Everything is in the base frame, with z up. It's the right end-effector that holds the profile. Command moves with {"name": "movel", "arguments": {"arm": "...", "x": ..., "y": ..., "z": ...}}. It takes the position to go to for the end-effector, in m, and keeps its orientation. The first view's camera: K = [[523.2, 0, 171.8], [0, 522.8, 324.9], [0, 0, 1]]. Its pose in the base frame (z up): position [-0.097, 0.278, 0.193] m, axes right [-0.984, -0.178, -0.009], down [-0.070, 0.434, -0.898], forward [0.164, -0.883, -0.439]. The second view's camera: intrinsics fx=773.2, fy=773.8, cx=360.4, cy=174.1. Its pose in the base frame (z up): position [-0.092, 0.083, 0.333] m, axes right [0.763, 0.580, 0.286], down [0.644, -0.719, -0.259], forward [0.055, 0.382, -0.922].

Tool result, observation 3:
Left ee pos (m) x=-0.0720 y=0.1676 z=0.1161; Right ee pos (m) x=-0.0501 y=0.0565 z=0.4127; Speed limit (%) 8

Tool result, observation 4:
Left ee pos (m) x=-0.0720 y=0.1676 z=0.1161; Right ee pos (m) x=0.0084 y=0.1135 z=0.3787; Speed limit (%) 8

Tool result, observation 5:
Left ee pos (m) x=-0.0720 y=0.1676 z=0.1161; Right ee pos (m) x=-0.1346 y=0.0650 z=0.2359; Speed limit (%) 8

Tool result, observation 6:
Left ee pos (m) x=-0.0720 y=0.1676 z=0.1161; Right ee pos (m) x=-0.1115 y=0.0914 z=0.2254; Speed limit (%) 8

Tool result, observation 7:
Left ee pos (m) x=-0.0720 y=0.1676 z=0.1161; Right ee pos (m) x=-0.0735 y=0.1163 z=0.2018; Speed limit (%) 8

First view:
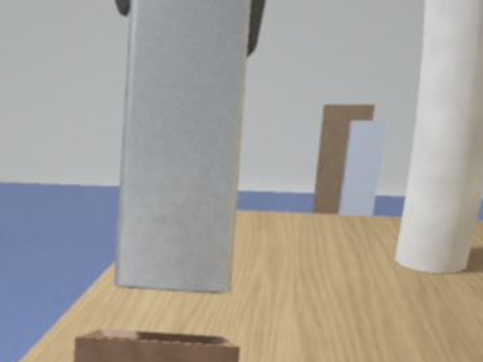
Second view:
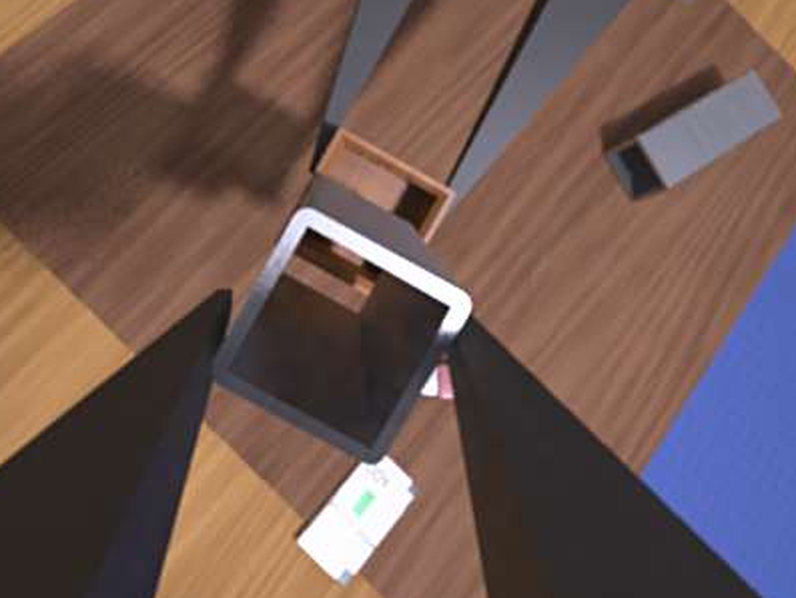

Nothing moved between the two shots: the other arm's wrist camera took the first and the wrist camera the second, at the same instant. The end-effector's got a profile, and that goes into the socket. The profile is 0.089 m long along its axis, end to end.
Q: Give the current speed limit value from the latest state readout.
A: 8%
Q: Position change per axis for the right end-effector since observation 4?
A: x=-0.0819 y=0.0028 z=-0.1769
